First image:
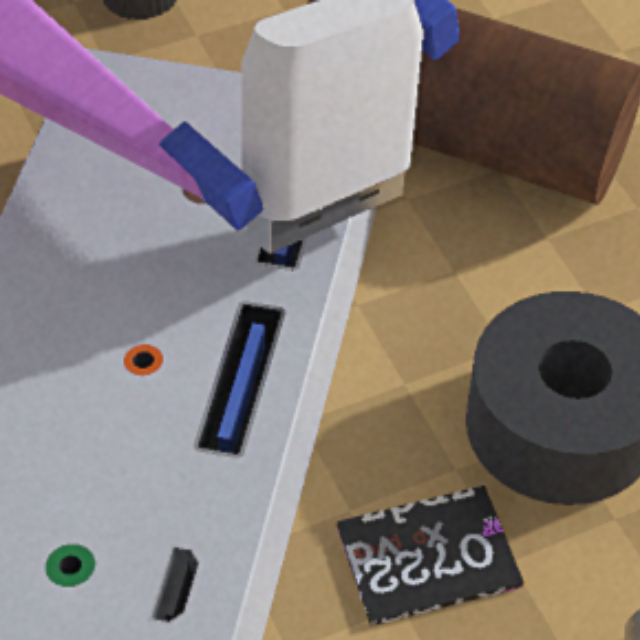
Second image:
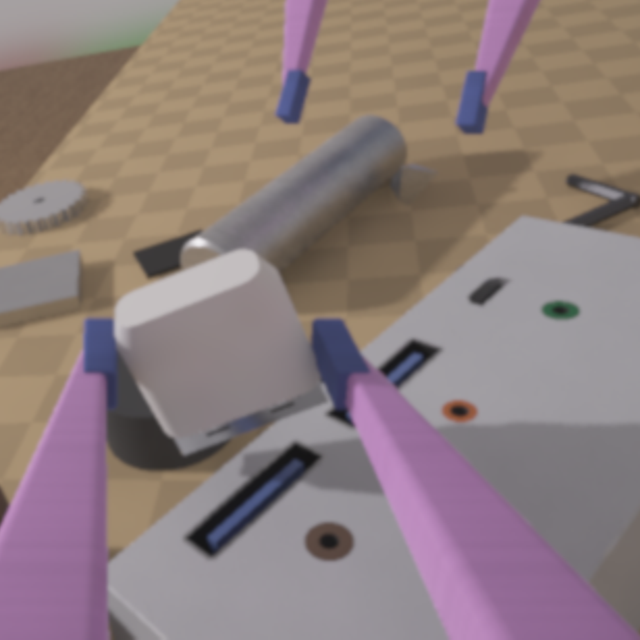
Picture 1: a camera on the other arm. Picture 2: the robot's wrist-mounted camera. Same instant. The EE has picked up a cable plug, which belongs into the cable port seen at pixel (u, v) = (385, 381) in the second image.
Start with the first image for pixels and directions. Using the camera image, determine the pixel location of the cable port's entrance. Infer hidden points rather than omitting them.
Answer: (241, 376)

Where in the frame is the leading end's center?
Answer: (326, 215)

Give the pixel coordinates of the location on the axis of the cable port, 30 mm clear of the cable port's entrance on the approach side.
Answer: (229, 268)

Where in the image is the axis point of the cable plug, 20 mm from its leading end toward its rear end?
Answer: (330, 122)

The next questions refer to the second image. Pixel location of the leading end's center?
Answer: (251, 417)

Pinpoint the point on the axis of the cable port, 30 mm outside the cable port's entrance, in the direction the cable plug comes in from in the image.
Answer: (367, 275)

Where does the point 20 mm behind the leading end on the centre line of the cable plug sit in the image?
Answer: (220, 356)

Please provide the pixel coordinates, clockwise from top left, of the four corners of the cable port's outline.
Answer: (326, 414), (412, 339), (441, 349), (354, 428)

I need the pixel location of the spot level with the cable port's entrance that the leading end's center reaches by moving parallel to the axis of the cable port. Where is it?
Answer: (259, 449)

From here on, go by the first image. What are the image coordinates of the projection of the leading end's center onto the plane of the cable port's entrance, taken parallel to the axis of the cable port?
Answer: (326, 247)

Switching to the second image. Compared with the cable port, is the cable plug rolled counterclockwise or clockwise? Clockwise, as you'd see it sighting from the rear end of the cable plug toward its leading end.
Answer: clockwise

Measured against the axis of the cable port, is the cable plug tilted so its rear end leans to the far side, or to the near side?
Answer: near side

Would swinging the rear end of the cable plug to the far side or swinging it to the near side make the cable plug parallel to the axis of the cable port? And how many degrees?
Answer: far side, 9 degrees

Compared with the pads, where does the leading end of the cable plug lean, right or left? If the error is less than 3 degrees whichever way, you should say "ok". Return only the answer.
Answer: right

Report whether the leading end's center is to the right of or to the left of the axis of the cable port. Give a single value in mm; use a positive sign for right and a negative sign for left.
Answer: -32.0

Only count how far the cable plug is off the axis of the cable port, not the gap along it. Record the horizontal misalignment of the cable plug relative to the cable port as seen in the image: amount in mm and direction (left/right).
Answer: 32.0 mm left

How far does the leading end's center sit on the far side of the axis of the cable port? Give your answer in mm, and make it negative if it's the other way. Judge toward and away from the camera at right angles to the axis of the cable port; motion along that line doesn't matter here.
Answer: -18.5

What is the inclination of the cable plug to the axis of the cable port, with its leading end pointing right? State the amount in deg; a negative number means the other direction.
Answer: 9

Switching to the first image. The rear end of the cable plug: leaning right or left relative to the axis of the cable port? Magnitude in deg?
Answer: right, 4 degrees
